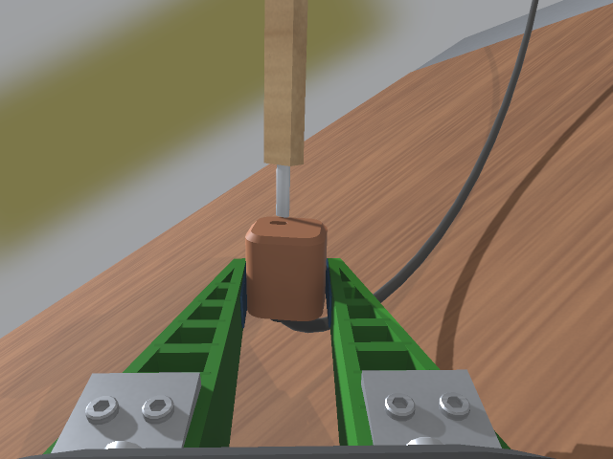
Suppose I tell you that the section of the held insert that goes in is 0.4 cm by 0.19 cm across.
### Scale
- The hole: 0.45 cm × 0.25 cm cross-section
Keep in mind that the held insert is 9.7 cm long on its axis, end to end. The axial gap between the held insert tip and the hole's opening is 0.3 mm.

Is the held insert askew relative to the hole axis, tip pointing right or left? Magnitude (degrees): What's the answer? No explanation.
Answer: 1 degree left
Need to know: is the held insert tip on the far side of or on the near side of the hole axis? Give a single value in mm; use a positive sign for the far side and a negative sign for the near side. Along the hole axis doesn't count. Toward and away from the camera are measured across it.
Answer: 4
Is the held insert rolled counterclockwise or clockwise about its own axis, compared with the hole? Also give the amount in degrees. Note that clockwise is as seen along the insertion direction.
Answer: Hard to tell from this view: somewhere between 37 degrees clockwise and 5 degrees clockwise. A closer look or another angle would help.
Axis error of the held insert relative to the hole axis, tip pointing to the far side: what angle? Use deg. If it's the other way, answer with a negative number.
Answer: -6
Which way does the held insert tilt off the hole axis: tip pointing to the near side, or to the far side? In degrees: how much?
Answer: 6 degrees to the near side
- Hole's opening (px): (278,222)
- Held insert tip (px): (282,216)
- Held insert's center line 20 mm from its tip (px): (283,139)
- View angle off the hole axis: 70 degrees
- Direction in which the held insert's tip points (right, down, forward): [-0.03, 0.97, 0.26]
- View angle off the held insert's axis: 76 degrees
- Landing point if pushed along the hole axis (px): (282,217)
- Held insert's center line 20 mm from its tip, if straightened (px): (282,140)
